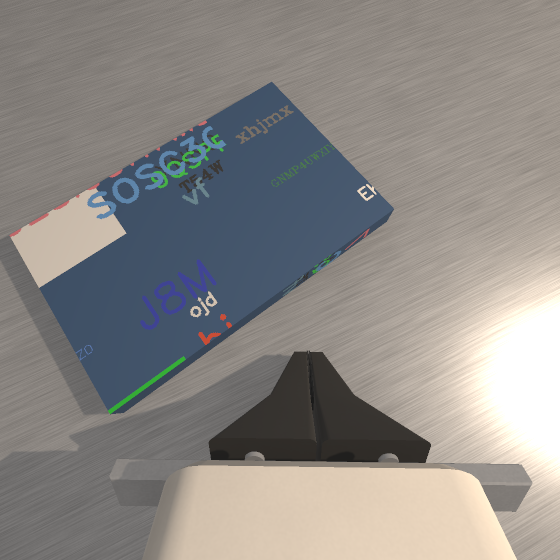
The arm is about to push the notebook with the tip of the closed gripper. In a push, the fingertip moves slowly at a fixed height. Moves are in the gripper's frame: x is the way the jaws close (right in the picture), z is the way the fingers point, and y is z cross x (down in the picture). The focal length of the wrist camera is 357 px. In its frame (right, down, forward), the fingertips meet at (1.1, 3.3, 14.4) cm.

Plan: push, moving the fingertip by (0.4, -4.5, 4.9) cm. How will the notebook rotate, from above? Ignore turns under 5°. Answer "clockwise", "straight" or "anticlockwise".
anticlockwise

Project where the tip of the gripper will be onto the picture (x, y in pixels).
(314, 214)

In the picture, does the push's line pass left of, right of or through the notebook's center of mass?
Right of it
